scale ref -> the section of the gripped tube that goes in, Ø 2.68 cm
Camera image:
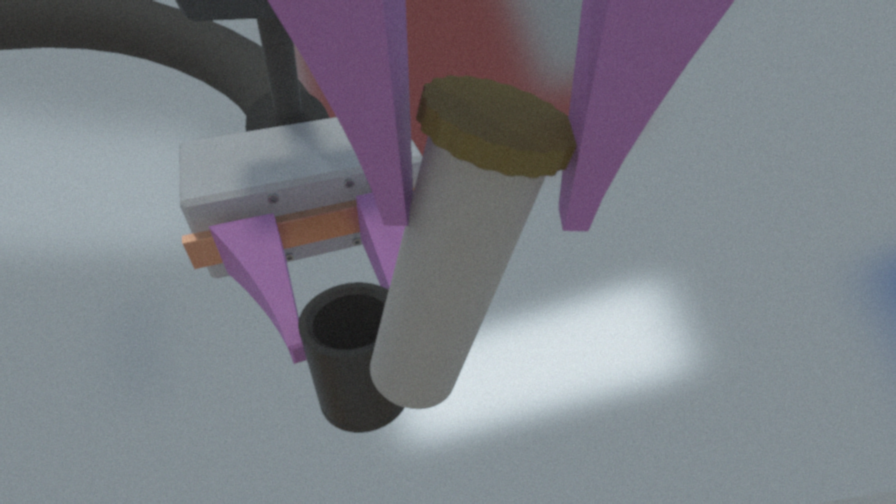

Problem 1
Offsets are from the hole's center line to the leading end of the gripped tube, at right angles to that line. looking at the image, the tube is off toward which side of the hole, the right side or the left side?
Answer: the right side
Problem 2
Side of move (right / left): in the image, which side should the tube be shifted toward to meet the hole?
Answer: Left
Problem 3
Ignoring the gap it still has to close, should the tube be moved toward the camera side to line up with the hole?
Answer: No
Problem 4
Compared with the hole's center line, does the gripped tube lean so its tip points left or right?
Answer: Left
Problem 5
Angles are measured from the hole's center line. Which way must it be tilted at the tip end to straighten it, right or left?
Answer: right
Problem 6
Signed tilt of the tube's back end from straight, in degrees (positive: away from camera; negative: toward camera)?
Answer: -4°
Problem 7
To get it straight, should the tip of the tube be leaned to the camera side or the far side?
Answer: Lean it 4° to the camera side.
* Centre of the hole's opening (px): x=350, y=316
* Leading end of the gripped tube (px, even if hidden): x=412, y=373
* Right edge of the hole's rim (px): x=389, y=310
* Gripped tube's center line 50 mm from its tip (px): x=454, y=251
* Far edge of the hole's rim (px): x=348, y=290
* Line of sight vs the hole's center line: 46°
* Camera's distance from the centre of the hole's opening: 18.5 cm
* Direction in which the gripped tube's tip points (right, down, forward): [-0.25, 0.75, 0.61]
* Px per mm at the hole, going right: 2.8
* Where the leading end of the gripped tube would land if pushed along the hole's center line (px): x=413, y=380
